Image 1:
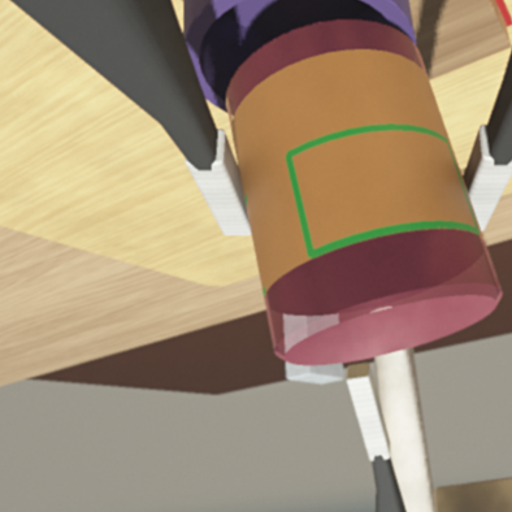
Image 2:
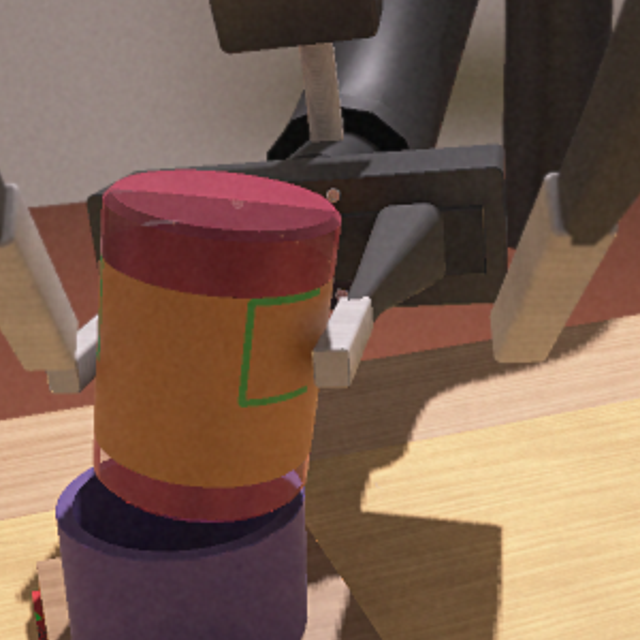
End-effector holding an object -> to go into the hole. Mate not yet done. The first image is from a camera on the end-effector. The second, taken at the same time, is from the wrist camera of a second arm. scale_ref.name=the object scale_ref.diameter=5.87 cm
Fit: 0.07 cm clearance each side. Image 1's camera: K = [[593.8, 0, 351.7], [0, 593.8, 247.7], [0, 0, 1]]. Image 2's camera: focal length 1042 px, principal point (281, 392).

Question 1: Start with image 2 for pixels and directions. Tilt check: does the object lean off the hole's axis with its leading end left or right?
Left
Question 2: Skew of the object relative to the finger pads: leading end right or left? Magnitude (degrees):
13° left
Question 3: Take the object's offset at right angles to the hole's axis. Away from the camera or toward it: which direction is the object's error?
Toward the camera.
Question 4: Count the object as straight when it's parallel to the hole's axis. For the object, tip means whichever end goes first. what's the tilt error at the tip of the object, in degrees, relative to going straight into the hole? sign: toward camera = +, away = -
-3°
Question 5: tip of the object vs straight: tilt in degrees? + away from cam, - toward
+3°
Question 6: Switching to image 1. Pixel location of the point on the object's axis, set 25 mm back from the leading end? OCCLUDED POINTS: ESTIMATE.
(344, 159)
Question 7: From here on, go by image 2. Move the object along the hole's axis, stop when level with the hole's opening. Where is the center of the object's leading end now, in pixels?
(202, 497)
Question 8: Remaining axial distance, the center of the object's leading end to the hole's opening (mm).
8.7 mm
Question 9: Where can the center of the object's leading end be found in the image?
(200, 469)
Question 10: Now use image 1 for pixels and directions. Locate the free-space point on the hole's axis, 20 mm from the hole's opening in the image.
(306, 121)
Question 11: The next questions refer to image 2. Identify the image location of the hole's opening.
(180, 495)
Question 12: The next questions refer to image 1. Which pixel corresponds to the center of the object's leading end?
(324, 87)
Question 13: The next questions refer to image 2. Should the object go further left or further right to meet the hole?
left
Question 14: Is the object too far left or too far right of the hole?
right
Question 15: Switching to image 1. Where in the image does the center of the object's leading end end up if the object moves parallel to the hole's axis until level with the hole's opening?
(322, 63)
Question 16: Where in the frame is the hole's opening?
(301, 65)
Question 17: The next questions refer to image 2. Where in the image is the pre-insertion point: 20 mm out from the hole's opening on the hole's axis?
(176, 430)
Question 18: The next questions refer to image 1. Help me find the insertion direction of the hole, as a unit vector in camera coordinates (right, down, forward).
[-0.09, -0.93, 0.36]
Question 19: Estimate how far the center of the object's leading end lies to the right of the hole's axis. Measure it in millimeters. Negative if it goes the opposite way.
+6.3
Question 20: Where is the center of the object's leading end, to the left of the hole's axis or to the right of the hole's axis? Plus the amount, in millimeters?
6.3 mm right
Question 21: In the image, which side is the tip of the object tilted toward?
Left
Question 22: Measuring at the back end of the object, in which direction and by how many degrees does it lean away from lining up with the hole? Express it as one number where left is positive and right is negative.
-8°
